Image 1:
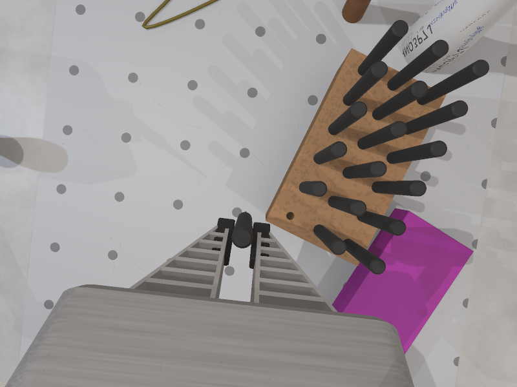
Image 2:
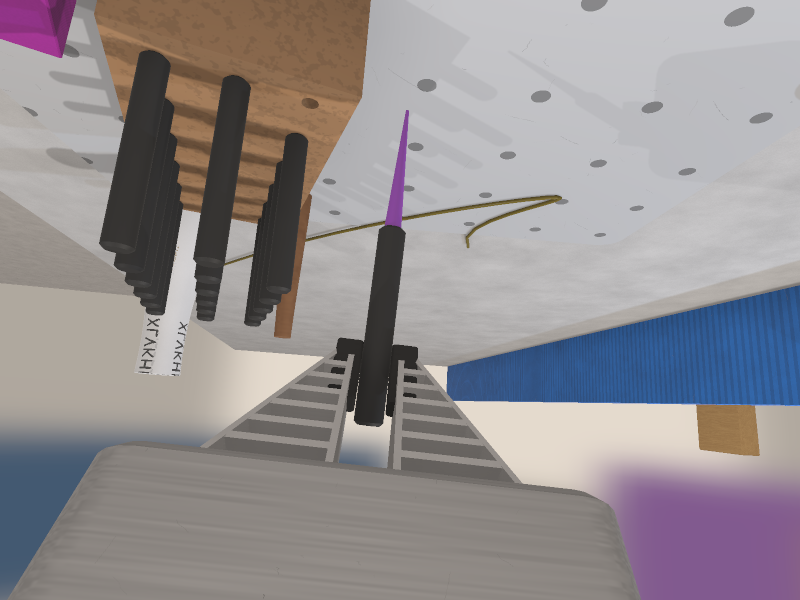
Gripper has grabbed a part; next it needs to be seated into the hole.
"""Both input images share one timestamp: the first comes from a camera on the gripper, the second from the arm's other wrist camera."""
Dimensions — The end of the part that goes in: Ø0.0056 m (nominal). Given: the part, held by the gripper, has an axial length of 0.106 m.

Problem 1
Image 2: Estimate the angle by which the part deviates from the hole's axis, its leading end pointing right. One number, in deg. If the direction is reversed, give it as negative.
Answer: 3
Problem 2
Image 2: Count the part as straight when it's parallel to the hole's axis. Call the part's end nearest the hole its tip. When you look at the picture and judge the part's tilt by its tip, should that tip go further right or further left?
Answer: The tip should go further left.
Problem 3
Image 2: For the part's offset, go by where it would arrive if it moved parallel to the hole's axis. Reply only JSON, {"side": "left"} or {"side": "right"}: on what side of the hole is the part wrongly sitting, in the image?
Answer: {"side": "right"}
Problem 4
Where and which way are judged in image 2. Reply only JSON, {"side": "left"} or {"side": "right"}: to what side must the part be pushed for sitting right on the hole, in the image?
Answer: {"side": "left"}
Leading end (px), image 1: (245,211)
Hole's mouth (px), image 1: (290,215)
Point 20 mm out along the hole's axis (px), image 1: (292,219)
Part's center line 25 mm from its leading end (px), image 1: (245,215)
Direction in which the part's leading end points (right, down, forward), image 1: [-0.03, -0.04, 1.00]
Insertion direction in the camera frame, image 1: [0.02, -0.03, 1.00]
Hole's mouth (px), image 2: (310,103)
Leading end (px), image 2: (407,110)
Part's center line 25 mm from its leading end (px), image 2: (399,176)
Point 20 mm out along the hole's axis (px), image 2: (303,156)
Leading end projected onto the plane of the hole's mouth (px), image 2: (407,110)
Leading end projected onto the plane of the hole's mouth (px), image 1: (245,211)
